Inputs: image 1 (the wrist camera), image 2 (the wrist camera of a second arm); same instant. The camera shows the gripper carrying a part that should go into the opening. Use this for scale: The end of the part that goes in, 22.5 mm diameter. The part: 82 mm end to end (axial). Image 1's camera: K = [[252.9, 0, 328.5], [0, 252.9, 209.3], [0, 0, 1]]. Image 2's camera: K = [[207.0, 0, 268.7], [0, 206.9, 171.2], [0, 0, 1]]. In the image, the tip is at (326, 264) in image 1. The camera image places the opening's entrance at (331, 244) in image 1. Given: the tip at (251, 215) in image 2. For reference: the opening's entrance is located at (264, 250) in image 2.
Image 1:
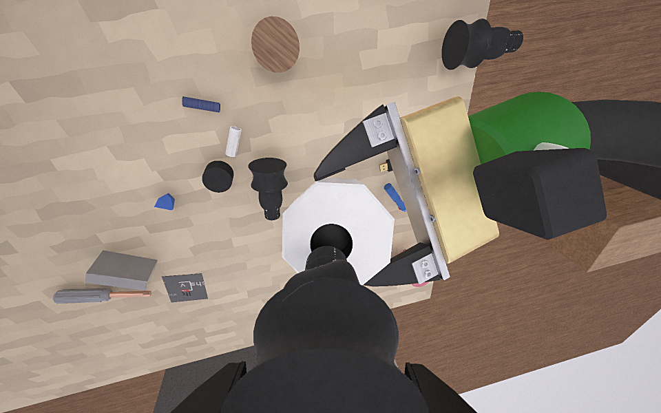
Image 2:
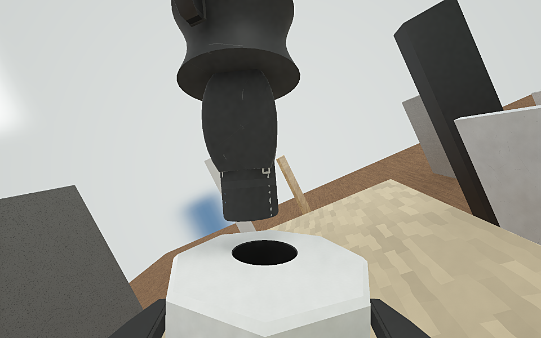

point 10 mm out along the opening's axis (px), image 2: (265, 224)
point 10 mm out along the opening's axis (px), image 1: (331, 250)
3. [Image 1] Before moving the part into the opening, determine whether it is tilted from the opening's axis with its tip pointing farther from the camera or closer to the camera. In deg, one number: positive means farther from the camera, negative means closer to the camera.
-5
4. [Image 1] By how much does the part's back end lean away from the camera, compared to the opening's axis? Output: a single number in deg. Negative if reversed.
5
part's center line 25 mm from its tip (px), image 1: (326, 290)
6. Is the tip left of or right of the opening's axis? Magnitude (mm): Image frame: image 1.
2 mm left
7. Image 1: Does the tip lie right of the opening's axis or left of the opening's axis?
left
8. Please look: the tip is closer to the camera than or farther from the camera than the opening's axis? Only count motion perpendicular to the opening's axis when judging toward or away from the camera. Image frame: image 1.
farther
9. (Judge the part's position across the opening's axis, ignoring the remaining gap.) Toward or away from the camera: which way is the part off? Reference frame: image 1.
Away from the camera
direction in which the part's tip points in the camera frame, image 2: [0.08, 1.00, -0.03]
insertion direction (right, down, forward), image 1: [0.00, -0.18, 0.98]
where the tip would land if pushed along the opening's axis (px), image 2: (251, 246)
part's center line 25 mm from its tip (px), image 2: (246, 155)
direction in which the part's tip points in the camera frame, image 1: [0.00, -0.28, 0.96]
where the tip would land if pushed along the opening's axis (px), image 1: (327, 255)
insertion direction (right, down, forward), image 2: [-0.01, 1.00, 0.00]
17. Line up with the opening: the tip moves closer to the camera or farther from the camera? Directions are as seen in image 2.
closer
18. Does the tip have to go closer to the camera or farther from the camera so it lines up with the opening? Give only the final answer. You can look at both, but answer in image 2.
closer
